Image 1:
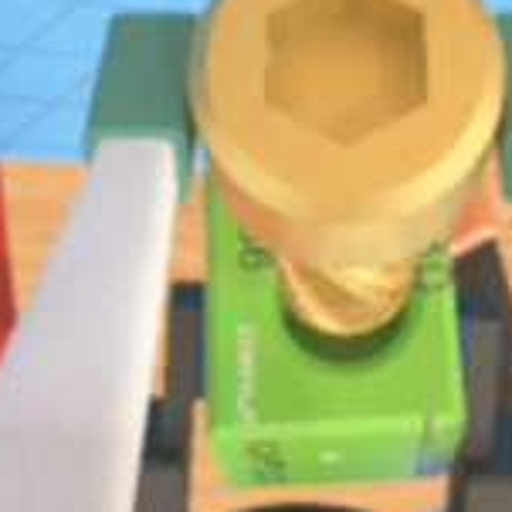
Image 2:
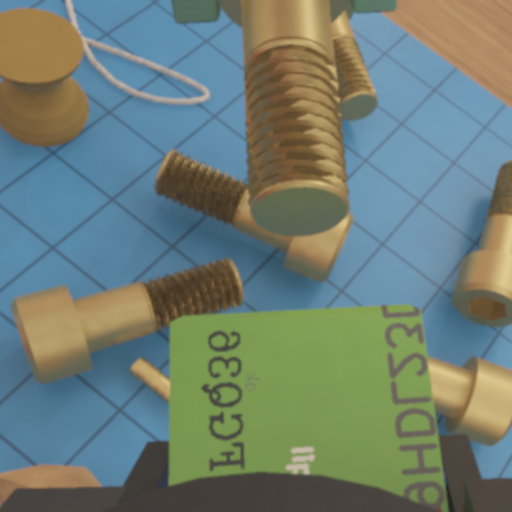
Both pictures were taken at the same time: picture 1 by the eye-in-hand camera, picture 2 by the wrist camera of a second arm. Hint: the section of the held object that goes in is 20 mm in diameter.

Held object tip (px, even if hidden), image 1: [344, 262]
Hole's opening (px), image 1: [343, 288]
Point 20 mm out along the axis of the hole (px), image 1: [343, 255]
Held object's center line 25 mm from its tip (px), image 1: [345, 211]
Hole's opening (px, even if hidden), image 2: [309, 351]
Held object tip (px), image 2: [300, 213]
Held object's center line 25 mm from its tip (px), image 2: [292, 108]
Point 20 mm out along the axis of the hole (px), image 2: [302, 253]
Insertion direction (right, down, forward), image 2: [0.09, 0.92, -0.39]
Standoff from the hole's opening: 27.3 mm
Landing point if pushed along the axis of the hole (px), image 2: [309, 345]
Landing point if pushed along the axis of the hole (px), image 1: [344, 306]
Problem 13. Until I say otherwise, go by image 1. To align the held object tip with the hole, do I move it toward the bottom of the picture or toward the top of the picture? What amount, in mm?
2.8 mm up
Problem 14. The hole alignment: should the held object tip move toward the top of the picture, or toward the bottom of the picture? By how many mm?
2.8 mm up
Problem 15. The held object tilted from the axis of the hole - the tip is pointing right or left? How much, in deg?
0 degrees
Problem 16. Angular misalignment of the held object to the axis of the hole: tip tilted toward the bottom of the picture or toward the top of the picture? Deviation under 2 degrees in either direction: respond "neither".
neither
